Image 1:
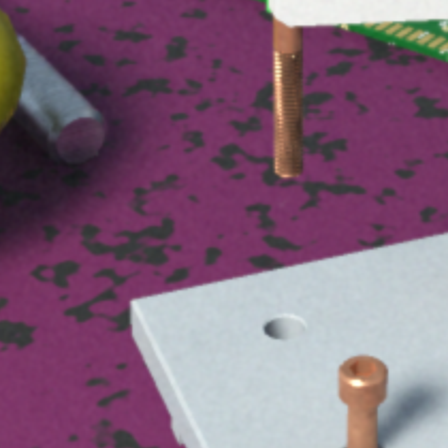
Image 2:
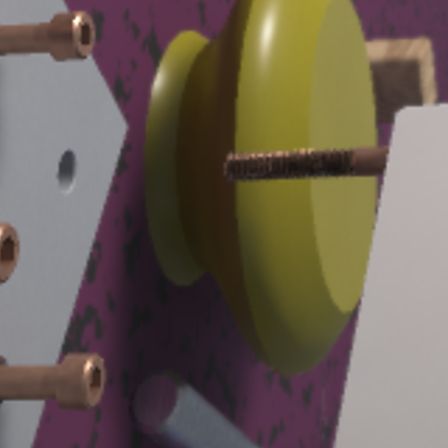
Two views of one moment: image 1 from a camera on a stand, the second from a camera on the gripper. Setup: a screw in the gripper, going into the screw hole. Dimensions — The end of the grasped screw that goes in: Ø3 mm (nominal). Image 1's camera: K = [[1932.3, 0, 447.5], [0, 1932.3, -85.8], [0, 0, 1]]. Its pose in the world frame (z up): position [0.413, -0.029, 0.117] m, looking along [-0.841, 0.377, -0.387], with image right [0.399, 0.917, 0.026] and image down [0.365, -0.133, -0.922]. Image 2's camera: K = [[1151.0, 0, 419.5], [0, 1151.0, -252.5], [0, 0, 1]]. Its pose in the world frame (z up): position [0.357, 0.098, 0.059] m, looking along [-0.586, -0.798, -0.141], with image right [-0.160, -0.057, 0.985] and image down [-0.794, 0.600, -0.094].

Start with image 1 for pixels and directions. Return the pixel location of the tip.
(289, 170)
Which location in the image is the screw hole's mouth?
(284, 326)
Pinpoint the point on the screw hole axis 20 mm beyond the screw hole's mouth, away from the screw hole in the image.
(283, 161)
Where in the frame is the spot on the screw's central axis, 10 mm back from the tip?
(288, 83)
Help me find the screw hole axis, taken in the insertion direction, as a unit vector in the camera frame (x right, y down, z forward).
[-0.03, 0.92, 0.39]
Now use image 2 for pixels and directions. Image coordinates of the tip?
(229, 167)
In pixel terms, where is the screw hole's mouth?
(67, 172)
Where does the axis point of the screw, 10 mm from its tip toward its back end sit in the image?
(319, 163)
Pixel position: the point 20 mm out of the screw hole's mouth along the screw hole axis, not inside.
(241, 164)
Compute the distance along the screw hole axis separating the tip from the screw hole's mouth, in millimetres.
18.9 mm
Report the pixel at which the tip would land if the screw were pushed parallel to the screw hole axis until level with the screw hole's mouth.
(65, 175)
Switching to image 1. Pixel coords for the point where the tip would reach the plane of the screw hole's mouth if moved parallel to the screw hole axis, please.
(290, 327)
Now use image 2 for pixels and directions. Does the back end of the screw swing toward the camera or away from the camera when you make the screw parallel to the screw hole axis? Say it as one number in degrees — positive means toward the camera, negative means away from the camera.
0
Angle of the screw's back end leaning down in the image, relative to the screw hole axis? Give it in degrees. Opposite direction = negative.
0
